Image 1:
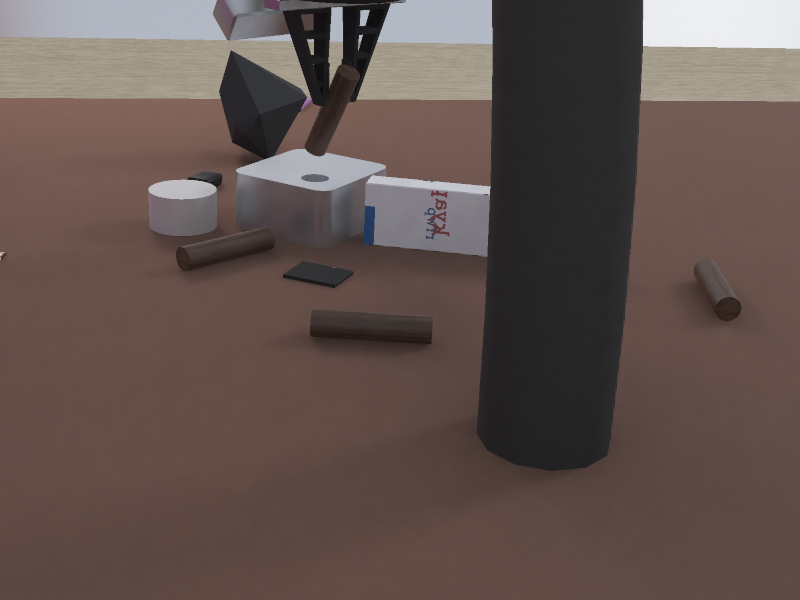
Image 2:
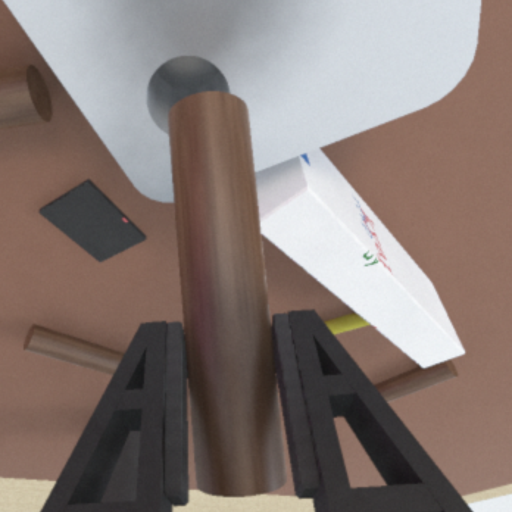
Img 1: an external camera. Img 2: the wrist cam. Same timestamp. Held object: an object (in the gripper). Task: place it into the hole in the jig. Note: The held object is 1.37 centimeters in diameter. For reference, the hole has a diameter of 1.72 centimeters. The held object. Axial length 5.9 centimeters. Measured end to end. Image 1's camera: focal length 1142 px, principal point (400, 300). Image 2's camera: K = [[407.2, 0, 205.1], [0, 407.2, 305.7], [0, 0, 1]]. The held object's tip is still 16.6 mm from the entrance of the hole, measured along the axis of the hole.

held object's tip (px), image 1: (315, 148)
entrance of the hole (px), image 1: (315, 178)
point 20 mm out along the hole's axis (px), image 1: (315, 145)
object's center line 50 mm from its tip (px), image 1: (343, 84)
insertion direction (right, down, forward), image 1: [-0.05, 0.93, 0.38]
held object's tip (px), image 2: (208, 117)
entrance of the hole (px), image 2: (188, 101)
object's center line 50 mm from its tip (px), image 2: (235, 420)
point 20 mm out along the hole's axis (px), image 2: (190, 159)
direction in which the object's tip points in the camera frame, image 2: [-0.08, -0.99, 0.12]
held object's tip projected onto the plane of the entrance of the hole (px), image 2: (204, 71)
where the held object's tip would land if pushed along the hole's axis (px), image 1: (314, 175)
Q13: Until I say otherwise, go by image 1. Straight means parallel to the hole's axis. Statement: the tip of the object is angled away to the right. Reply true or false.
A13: false
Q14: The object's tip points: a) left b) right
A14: a
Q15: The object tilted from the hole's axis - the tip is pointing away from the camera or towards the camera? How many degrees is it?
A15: away, 24 degrees
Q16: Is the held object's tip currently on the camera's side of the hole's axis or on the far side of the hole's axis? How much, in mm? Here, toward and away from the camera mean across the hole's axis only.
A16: far side, 6 mm
